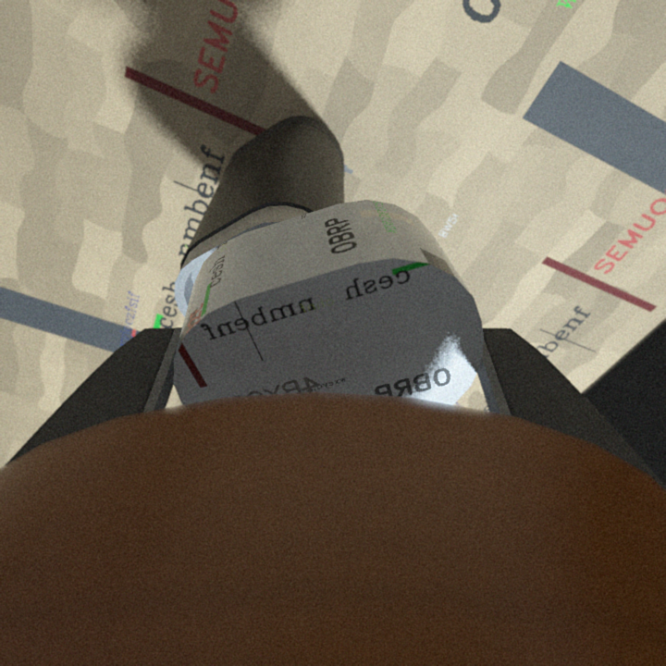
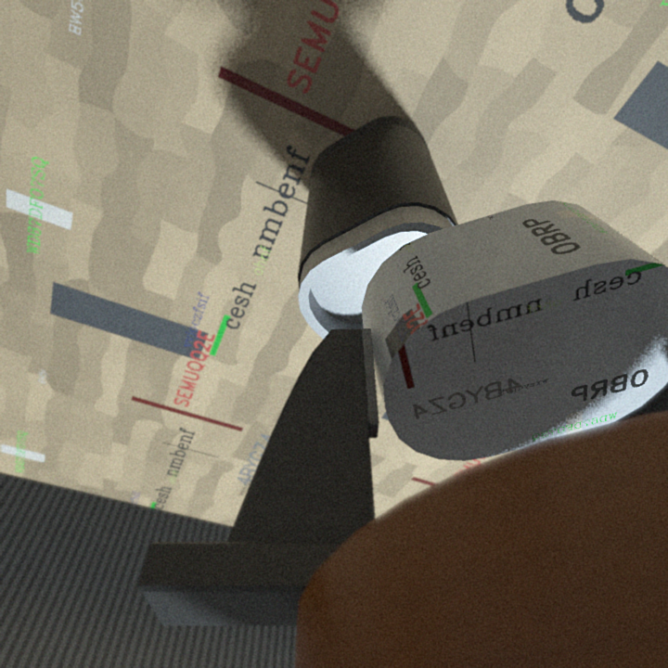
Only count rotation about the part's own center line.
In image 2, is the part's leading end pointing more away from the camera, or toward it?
away

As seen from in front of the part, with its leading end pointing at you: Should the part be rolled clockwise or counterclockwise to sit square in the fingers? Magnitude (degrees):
counterclockwise, 16°

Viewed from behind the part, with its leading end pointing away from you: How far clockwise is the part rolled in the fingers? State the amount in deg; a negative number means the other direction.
-16

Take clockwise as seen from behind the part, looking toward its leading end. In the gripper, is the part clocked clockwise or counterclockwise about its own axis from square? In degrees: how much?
counterclockwise, 16°
